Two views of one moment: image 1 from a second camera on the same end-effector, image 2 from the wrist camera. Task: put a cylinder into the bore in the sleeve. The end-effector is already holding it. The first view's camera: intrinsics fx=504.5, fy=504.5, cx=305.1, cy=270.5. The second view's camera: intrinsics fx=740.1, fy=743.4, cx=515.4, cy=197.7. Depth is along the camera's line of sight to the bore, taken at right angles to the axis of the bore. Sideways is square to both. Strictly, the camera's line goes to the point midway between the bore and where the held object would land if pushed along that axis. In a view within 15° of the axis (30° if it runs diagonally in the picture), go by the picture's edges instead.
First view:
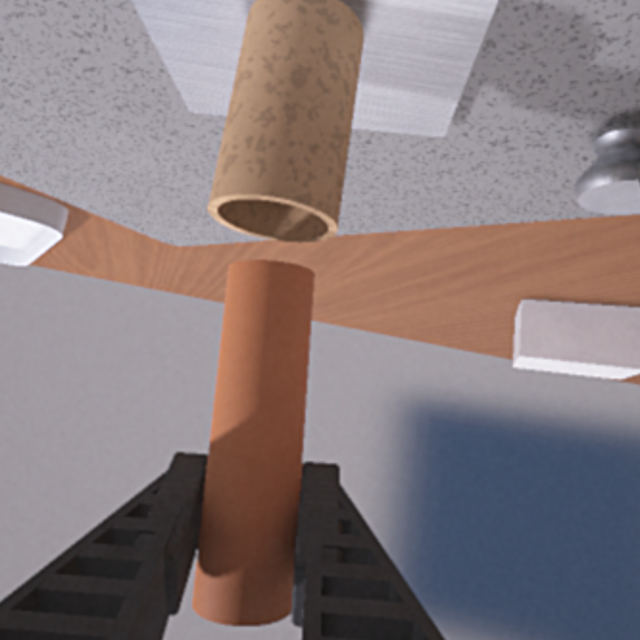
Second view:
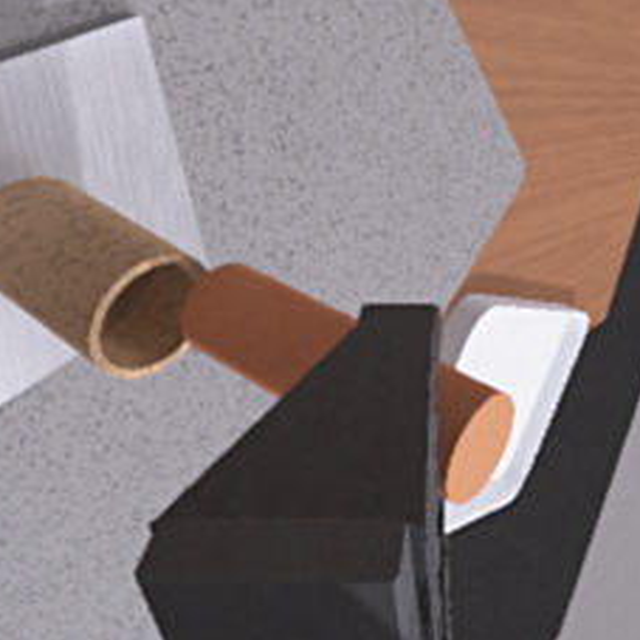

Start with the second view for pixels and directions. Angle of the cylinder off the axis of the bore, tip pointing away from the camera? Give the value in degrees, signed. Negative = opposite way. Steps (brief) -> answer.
If it were straight, the cylinder would be seen about 49° from end-on
It's seen about 45° from end-on
Its rear end leans 49 - 45 = 4° closer to the camera, so its tip points farther from the camera
Final answer: 4
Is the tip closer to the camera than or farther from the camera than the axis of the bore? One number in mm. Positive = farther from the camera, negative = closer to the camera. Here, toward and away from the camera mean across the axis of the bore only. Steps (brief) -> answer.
The second view: tip at x=223, y=306, bore at x=156, y=316
The first view: tip at x=271, y=271, bore at x=272, y=221
Let g be the gap along the axis, d the offset away from the second view's camera, and s the offset downward in the second view
s ≈ -9.0 mm
In the second view it looks 9.4 mm out along the axis: 0.72 g + 0.69 d + 0.02 s = 9.4
In the first view it looks 1.7 mm across the axis (right is positive): -0.79 d - 0.61 s = 1.7
Solving: g = 8.7 mm, d = 4.8 mm
Final answer: 4.8
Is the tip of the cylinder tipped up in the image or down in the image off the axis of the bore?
Down
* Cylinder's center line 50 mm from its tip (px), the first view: x=251, y=501
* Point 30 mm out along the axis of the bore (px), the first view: x=249, y=358
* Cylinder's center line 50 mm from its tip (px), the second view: x=398, y=402
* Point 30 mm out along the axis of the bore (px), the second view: x=252, y=381
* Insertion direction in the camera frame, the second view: [-0.83, -0.35, 0.43]
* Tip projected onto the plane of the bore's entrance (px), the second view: x=197, y=290
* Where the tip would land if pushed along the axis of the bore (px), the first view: x=277, y=235
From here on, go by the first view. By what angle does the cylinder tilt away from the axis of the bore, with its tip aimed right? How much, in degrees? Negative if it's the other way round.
-4
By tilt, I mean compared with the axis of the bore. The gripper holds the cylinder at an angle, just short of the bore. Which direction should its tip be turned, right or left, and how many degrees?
Right, 4 degrees
